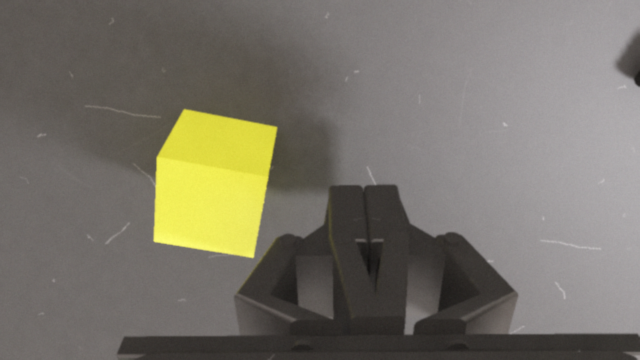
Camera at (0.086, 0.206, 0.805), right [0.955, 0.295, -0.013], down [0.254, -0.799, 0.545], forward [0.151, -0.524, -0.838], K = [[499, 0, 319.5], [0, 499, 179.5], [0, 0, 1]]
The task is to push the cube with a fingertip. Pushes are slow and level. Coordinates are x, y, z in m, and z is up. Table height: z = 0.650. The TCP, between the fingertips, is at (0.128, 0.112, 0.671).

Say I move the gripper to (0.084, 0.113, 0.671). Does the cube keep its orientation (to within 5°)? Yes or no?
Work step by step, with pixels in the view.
The push goes from (362, 217) to (232, 182).
In the view, it goes mostly left.
The center of mass is at (217, 181). Projected to the push's height, it's at (215, 190).
The push's line passes above the center of mass.
Pushing left, above the center of mass, turns it counterclockwise.
Answer: No
